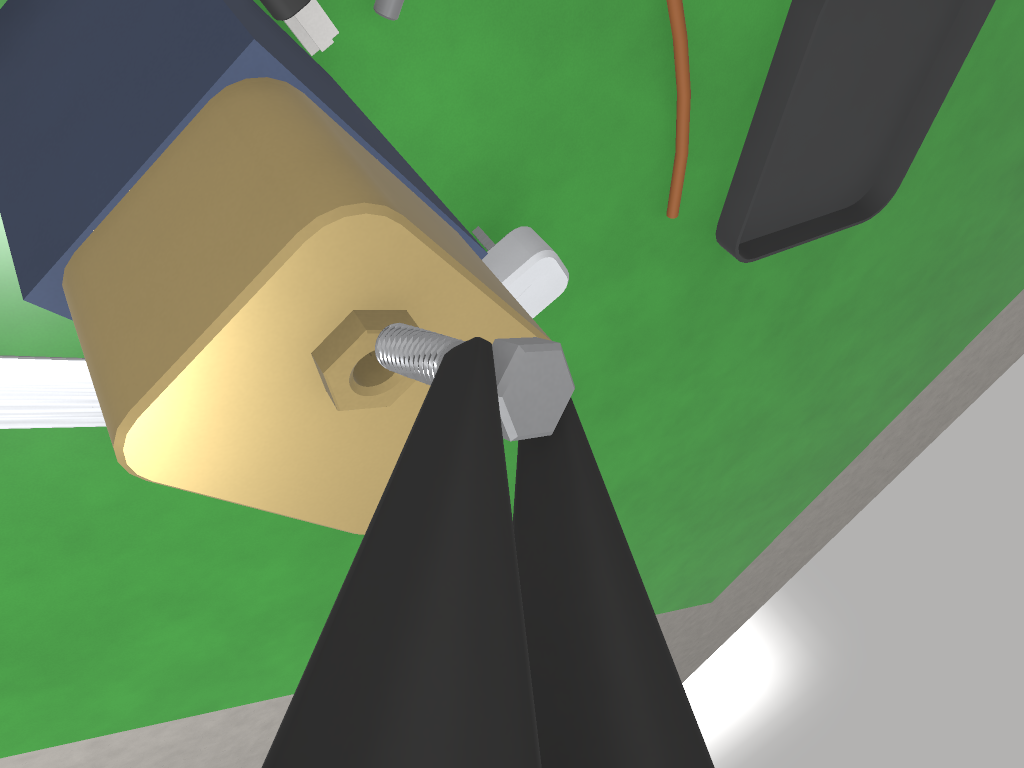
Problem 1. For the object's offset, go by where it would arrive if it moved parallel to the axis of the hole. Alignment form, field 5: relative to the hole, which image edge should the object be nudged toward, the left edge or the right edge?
Left edge
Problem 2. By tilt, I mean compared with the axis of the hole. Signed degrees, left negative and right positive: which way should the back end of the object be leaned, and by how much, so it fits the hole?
-20°
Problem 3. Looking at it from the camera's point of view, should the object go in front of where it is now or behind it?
behind
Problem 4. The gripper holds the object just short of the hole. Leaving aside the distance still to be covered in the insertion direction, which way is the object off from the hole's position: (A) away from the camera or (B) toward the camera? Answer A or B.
B
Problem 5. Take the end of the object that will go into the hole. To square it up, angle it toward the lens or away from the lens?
Toward the lens
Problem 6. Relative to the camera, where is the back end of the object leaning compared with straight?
Toward the camera
